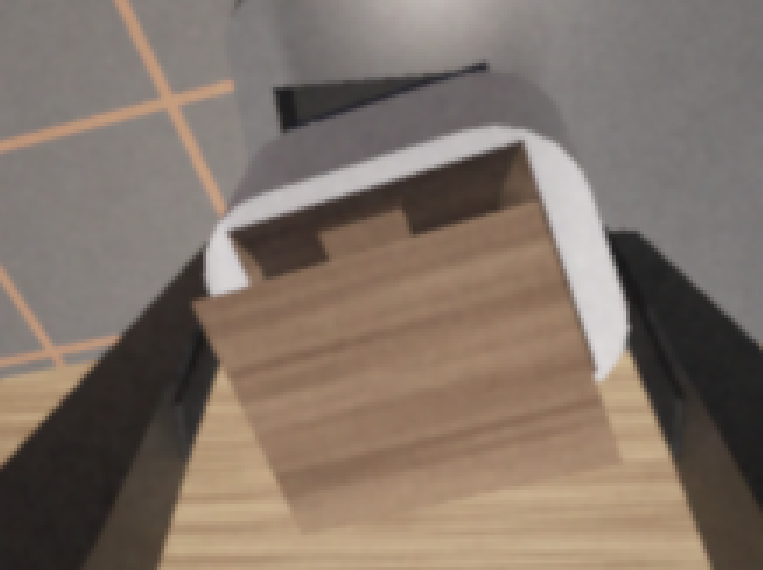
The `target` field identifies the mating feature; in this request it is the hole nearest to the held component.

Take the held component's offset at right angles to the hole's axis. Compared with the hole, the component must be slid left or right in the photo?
Left
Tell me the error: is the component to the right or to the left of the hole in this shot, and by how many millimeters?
To the right, 5.2 millimeters
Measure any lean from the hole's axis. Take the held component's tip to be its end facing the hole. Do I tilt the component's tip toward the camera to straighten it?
Yes.
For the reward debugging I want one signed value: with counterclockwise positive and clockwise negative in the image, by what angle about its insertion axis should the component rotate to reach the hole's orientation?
-14°
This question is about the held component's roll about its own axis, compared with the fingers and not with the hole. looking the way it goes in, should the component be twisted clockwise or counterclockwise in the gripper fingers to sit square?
clockwise
